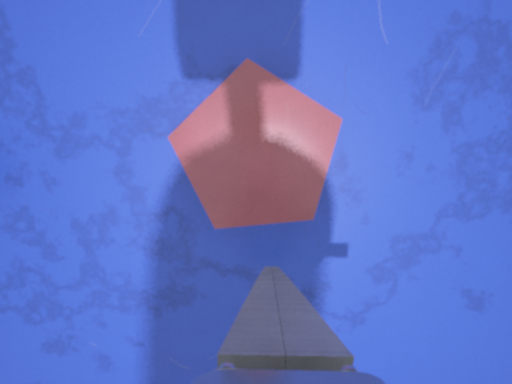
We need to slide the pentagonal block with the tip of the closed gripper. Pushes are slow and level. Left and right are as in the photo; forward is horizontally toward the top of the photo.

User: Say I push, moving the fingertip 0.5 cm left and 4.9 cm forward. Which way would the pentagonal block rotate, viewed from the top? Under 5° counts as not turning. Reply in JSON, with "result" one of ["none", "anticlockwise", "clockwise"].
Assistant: {"result": "none"}

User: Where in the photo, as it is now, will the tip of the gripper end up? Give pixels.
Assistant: (263, 189)

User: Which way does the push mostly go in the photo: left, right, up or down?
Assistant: up

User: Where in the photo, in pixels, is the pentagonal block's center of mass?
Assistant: (257, 155)
